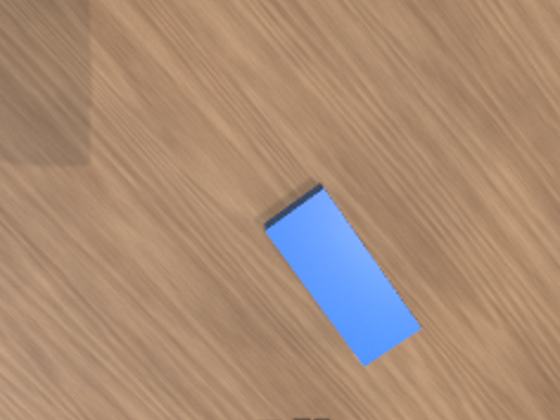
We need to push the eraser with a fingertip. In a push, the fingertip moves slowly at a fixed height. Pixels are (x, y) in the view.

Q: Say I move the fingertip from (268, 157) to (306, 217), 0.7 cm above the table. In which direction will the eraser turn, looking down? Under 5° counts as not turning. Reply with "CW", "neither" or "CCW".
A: neither
